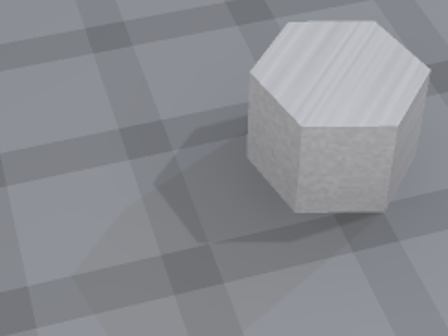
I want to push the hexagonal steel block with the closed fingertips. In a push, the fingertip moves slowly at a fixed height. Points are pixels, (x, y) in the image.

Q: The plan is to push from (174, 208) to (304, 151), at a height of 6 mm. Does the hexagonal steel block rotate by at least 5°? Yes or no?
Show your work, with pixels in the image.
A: In the image, it goes mostly right.
The center of mass is at (335, 114). Projected to the push's height, it's at (333, 136).
The push's line passes through the center of mass.
Pushing right, through the center of mass, slides it with almost no turn.
Answer: No
